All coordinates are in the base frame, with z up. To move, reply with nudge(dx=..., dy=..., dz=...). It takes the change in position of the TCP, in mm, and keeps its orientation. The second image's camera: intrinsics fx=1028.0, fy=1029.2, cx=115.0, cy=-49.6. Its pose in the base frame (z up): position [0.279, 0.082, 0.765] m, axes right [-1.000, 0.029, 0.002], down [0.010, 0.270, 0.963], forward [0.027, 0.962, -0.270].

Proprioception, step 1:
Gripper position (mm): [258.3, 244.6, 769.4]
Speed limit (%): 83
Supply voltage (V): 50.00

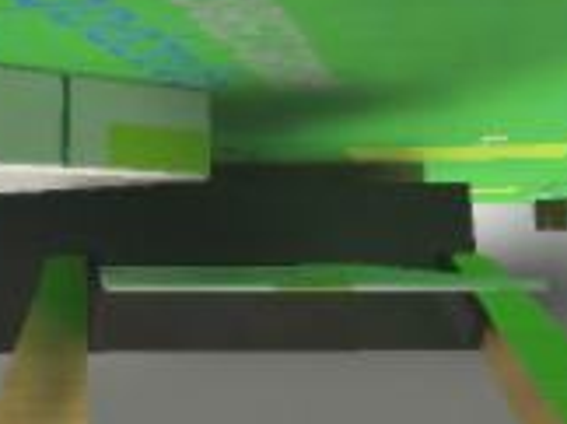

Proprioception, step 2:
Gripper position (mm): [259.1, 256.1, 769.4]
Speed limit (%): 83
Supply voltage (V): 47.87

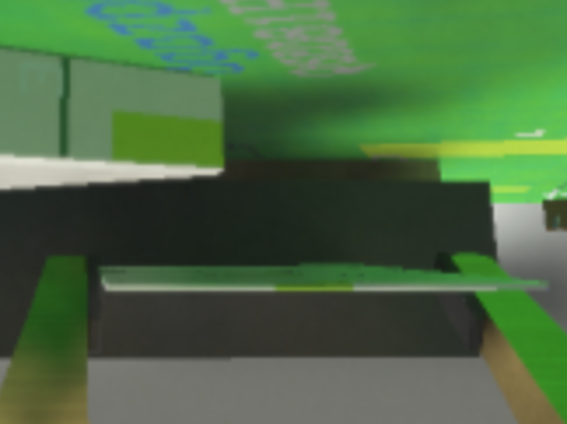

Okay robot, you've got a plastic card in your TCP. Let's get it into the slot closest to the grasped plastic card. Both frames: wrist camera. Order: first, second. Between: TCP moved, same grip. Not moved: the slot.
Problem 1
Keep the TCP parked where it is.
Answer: nudge(dx=0.0, dy=0.0, dz=0.0)
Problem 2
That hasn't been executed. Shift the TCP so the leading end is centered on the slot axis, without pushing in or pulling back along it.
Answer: nudge(dx=0.0, dy=0.0, dz=0.0)
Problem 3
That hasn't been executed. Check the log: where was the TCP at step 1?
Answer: [258.3, 244.6, 769.4]
